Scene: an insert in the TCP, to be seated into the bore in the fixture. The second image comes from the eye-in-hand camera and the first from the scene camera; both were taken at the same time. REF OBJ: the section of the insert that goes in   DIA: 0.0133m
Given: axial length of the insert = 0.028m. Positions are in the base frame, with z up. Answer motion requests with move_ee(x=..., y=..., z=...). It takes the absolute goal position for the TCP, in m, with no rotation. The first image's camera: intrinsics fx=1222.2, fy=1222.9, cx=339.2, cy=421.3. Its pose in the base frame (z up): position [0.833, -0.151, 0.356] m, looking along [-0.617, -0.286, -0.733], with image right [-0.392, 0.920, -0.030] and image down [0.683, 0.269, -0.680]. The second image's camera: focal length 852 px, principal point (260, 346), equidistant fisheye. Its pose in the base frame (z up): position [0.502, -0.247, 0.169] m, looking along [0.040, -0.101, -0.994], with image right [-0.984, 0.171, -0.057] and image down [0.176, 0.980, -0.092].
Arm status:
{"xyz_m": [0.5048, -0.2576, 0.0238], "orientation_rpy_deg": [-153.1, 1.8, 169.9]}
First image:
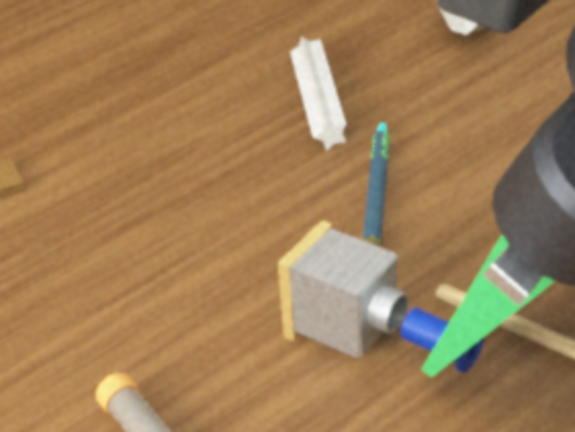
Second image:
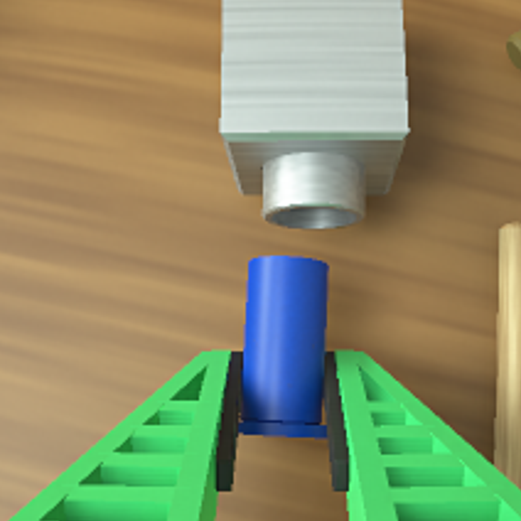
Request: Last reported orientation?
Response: [-153.1, 1.8, 169.9]
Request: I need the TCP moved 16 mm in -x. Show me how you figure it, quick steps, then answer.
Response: Now at [0.5048, -0.2576, 0.0238]
Move by [-0.0160, 0.0000, 0.0000]
x: 0.5048 - 0.0160 = 0.4888
y: -0.2576 + 0.0000 = -0.2576
z: 0.0238 + 0.0000 = 0.0238
Final answer: move_ee(x=0.4888, y=-0.2576, z=0.0238)
